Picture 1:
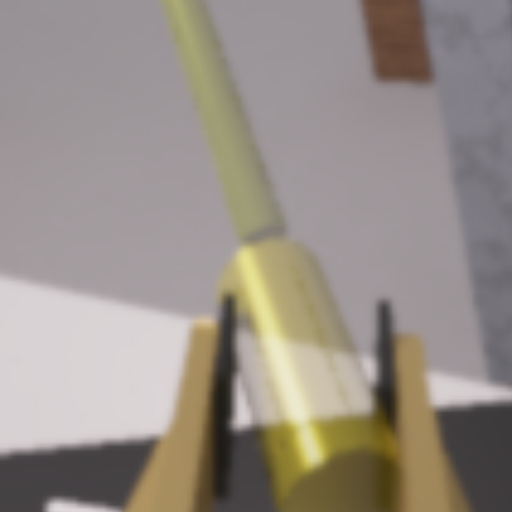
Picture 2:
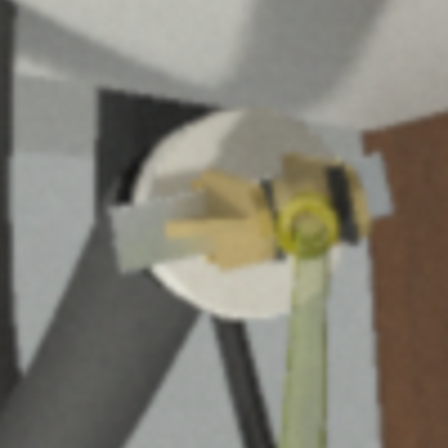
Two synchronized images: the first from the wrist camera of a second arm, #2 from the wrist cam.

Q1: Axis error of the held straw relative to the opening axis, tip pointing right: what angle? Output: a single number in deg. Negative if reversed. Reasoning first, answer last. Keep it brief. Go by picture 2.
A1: Tip at (312, 232)
50 mm back along its center line: (306, 359)
If it were straight, that would be at (309, 255)
The difference has a component of 3.5 px left
At about 5.17 px/mm, that's 3.5 / 5.17 = 0.7 mm
Its tail end leans asin(0.7 / 50) = 1° that way, so its tip points right
Answer: 1
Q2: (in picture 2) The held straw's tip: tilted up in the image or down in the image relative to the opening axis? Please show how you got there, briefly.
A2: Tip at (312, 232)
50 mm back along its center line: (306, 359)
If it were straight, that would be at (309, 255)
The difference has a component of 107.6 px down in the image
At about 5.27 px/mm, that's 107.6 / 5.27 = 20.4 mm
Its tail end leans asin(20.4 / 50) = 24° that way, so its tip points up in the image
Answer: Up
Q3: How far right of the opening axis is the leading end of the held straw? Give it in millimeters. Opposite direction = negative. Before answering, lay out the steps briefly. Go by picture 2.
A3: Tip at (312, 232), opening at (306, 229)
Gap along the axis ≈ 8.9 mm
Pushed straight in, it lands at (313, 229)
Its miss has a component of 6.8 px right
Scale that way ≈ 3.95 px/mm
Offset = 6.8 / 3.95 = 1.7 mm
Answer: 1.7
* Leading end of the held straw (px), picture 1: (264, 237)
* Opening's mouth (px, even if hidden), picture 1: (268, 281)
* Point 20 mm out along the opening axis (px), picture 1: (238, 196)
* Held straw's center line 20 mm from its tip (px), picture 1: (227, 130)
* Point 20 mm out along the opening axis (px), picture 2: (304, 236)
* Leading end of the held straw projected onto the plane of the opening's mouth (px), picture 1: (279, 277)
